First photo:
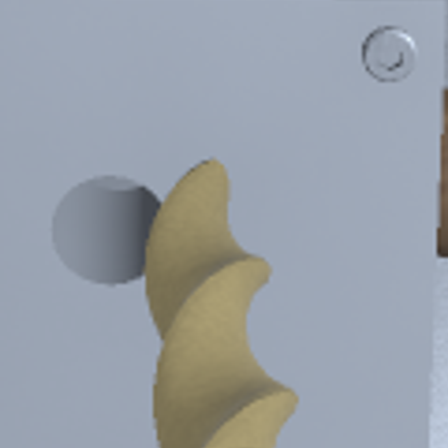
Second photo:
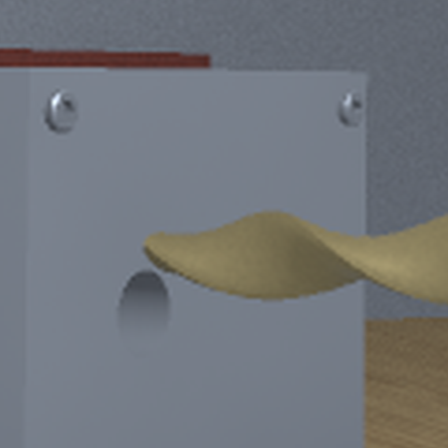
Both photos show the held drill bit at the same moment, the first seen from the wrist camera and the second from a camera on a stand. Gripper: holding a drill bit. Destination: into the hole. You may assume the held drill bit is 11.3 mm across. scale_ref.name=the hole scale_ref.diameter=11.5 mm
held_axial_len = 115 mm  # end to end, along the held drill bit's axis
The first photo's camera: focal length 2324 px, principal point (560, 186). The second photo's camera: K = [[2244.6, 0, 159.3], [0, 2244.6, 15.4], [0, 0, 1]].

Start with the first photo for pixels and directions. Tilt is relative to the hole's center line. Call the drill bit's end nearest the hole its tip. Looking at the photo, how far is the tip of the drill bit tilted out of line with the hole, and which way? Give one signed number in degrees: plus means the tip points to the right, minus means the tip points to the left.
-2°
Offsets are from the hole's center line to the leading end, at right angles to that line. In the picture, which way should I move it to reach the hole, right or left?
left
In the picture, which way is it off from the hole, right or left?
right
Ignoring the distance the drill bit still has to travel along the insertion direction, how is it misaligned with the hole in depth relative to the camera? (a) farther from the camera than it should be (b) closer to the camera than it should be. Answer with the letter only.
b
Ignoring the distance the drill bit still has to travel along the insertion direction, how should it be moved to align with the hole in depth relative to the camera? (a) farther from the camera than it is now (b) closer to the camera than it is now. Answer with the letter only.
a
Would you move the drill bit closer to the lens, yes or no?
No
